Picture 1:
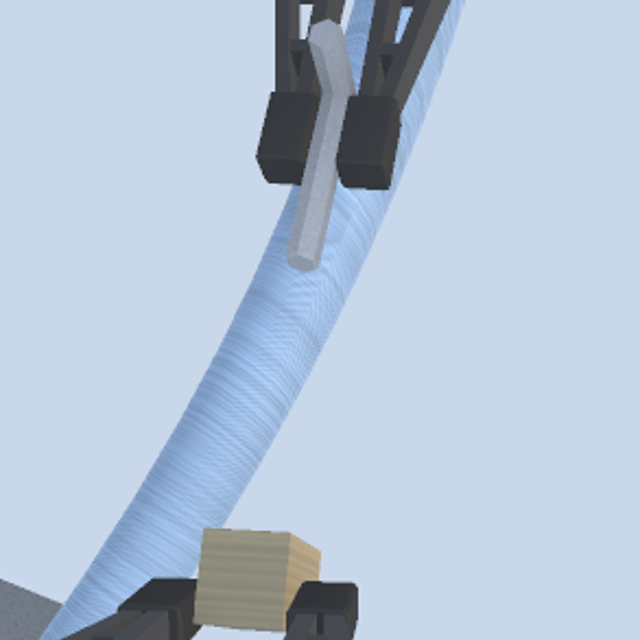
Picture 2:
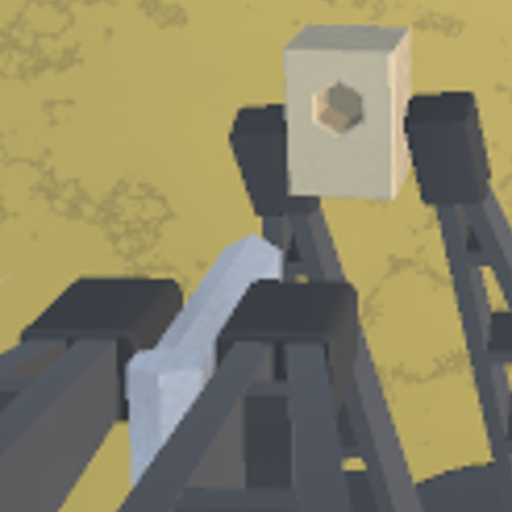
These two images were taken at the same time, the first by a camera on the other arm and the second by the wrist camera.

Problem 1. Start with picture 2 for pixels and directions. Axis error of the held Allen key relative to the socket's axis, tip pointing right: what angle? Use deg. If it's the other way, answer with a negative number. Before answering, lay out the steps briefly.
Tip at (253, 263)
30 mm back along its center line: (194, 359)
If it were straight, that would be at (168, 392)
The difference has a component of 27.2 px right
At about 11.46 px/mm, that's 27.2 / 11.46 = 2.4 mm
Its back end leans asin(2.4 / 30) = 5° that way, so its tip points left
Final answer: -5

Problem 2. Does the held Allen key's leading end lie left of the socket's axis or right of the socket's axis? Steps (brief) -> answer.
Tip at (253, 263), socket at (338, 109)
Gap along the axis ≈ 53.2 mm
Pushed straight in, it lands at (346, 120)
Its miss has a component of 7.4 px right
Scale that way ≈ 7.17 px/mm
Offset = 7.4 / 7.17 = 1.0 mm
Final answer: right

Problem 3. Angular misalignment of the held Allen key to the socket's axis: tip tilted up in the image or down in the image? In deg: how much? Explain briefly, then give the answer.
Tip at (253, 263)
30 mm back along its center line: (194, 359)
If it were straight, that would be at (168, 392)
The difference has a component of 31.9 px up in the image
At about 10.57 px/mm, that's 31.9 / 10.57 = 3.0 mm
Its back end leans asin(3.0 / 30) = 6° that way, so its tip points down in the image
Final answer: 6 degrees down
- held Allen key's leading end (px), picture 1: (301, 263)
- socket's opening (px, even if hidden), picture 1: (270, 541)
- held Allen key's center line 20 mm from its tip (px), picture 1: (321, 174)
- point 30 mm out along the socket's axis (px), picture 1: (286, 383)
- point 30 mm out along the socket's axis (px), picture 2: (291, 178)
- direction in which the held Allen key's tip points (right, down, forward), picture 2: [-0.02, -0.23, 0.97]
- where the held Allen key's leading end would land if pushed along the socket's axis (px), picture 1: (273, 540)

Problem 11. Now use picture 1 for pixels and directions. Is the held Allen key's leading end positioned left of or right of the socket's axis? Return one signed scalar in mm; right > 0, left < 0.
0.5
